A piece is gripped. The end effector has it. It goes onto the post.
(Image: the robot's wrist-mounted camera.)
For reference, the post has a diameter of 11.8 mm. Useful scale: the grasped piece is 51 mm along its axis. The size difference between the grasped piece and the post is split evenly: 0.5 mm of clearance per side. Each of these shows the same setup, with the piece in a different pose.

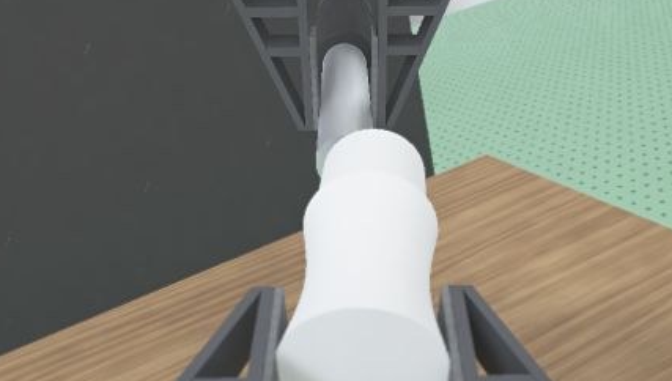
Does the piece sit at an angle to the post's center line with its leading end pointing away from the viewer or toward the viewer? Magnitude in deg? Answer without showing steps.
1 deg toward

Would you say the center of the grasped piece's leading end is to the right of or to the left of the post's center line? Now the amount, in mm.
5.2 mm right

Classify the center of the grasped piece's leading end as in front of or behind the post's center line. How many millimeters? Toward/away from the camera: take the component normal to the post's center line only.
0.2 mm in front

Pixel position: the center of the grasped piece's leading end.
(373, 175)

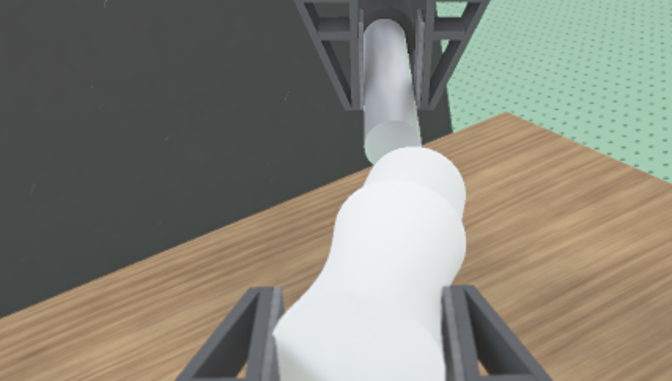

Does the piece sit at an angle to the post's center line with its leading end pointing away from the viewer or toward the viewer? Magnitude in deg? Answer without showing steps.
10 deg away

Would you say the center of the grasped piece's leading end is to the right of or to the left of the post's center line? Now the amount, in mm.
3.4 mm right

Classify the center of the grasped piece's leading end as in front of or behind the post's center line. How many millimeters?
1.9 mm behind

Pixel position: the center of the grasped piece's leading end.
(415, 194)

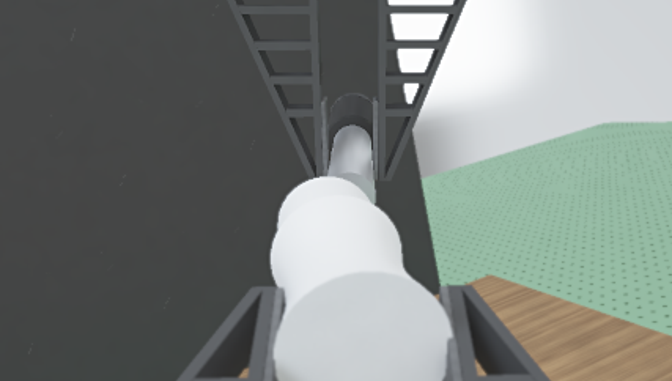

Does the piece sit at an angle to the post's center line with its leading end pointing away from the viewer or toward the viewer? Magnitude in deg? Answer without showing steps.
1 deg away

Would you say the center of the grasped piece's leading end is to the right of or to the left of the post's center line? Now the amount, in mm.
4.2 mm left

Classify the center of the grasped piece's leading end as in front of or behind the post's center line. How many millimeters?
0.7 mm in front

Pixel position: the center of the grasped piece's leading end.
(327, 224)

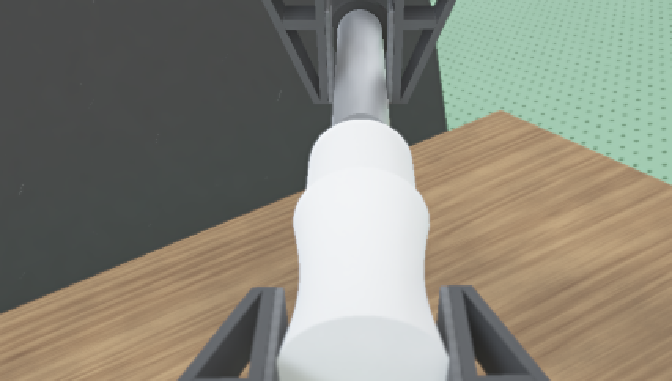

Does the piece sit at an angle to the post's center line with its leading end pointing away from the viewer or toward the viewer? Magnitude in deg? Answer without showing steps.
0 deg

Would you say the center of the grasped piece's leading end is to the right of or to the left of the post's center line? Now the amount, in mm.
0.0 mm

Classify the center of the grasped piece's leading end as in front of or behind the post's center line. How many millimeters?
0.0 mm

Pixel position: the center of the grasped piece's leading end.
(361, 165)

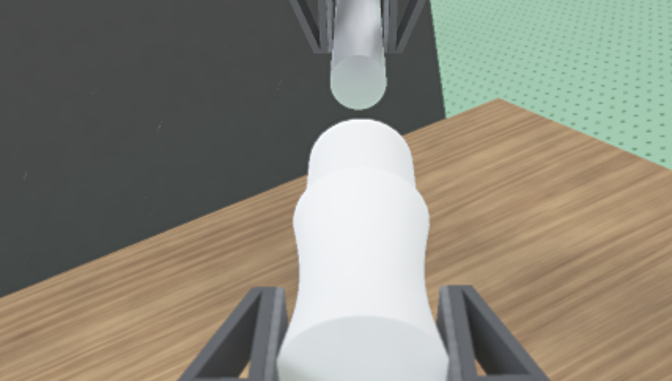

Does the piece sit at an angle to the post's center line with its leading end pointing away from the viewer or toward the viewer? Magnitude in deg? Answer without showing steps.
0 deg

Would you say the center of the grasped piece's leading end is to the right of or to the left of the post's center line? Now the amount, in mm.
0.5 mm right

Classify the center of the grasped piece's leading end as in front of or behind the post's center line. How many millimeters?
4.9 mm behind

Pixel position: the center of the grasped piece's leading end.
(361, 165)

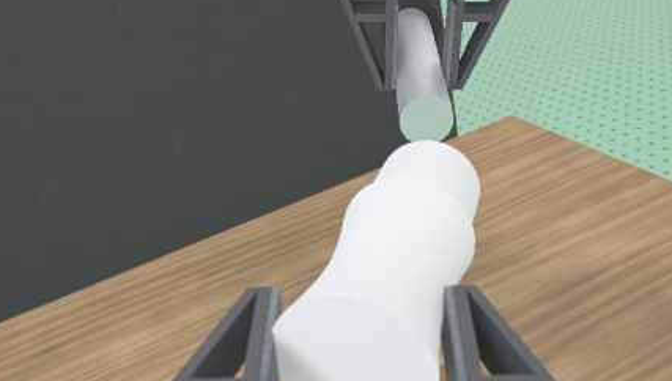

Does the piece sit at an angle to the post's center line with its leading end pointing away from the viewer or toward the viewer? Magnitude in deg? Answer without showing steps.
8 deg away

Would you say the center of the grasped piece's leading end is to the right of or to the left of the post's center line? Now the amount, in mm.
1.8 mm left

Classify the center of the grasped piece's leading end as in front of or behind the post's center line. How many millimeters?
0.1 mm behind

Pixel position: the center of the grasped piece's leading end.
(429, 188)

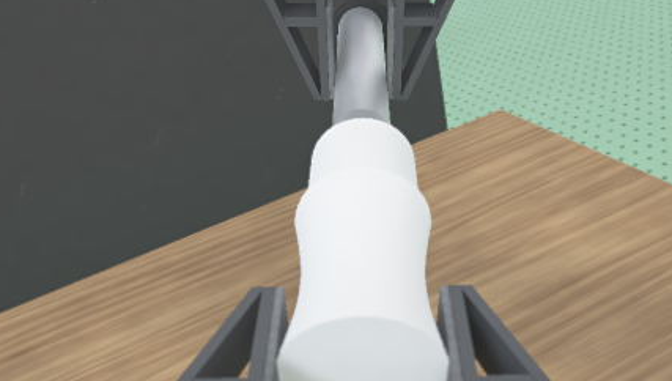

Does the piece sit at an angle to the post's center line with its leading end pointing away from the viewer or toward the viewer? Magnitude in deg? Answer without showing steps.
0 deg

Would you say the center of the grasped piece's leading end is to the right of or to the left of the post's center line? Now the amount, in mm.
0.3 mm right

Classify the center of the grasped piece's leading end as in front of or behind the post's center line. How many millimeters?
0.2 mm in front

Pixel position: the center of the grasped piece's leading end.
(363, 164)

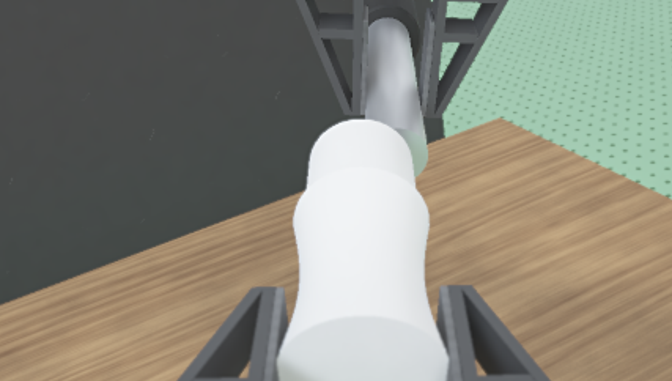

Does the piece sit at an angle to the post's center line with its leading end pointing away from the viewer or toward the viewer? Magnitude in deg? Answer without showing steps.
0 deg

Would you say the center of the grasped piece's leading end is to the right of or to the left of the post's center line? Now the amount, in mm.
6.8 mm left

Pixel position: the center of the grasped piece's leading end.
(361, 165)
